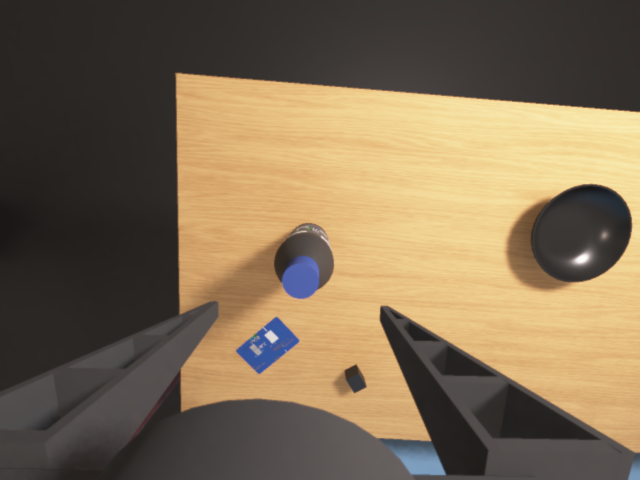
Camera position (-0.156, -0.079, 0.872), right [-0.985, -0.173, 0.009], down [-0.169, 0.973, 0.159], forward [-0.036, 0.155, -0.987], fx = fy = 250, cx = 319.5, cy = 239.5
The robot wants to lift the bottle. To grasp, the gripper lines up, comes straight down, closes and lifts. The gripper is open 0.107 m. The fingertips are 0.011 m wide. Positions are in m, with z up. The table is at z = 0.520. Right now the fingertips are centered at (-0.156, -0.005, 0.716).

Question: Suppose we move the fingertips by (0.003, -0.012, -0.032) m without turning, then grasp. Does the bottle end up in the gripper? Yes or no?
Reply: Yes

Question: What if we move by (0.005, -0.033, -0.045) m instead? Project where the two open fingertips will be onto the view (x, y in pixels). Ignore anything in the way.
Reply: (238, 246) and (368, 250)

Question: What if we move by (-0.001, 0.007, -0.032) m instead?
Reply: (234, 299) and (369, 303)

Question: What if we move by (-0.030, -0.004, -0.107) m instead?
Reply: (285, 267) and (383, 270)

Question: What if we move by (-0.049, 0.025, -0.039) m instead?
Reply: (291, 325) and (418, 328)

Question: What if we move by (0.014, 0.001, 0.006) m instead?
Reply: (193, 311) and (361, 315)

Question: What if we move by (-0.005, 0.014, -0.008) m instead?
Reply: (227, 322) and (379, 326)

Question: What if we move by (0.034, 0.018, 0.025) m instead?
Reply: (138, 347) and (326, 351)

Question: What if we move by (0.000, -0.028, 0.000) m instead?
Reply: (223, 268) and (388, 272)
